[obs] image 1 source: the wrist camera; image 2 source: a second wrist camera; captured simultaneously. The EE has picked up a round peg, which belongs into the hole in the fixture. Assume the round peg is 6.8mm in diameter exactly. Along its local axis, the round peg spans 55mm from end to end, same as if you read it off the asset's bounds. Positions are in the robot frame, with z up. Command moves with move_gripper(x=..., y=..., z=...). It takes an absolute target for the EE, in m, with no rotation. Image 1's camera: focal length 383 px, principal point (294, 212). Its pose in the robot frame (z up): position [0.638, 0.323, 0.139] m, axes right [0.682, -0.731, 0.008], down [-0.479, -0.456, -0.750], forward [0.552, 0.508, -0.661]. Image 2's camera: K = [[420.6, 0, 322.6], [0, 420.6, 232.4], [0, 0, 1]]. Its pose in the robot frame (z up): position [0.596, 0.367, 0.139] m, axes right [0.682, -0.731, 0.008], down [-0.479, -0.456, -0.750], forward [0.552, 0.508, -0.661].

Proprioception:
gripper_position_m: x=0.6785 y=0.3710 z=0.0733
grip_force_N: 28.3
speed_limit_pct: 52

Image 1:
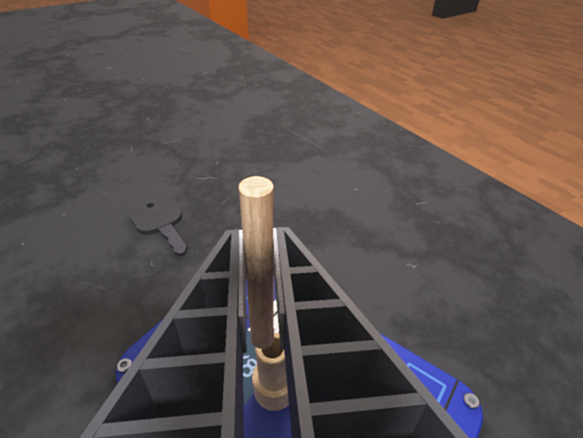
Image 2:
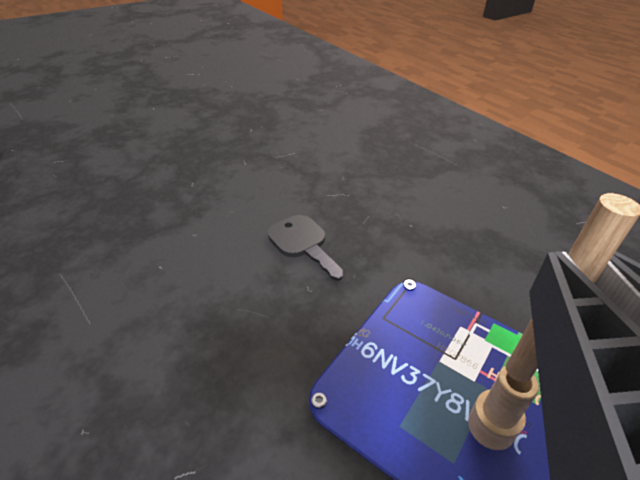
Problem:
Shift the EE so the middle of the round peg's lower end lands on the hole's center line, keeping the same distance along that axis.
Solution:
move_gripper(x=0.6810, y=0.3696, z=0.0733)
